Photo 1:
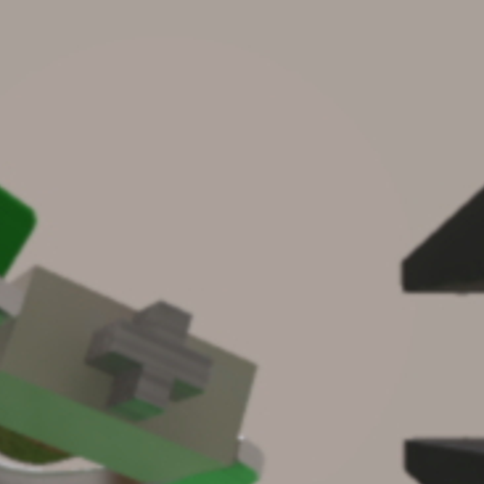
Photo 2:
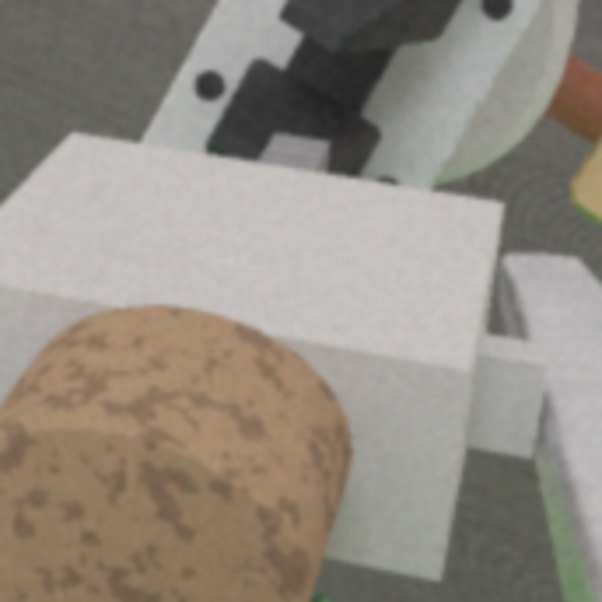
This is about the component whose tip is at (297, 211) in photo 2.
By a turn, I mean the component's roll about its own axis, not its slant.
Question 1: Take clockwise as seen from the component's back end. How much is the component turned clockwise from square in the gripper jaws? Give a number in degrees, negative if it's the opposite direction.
5
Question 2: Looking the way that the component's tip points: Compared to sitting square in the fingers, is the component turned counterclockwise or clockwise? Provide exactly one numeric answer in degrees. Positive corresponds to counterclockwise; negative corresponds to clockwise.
-5
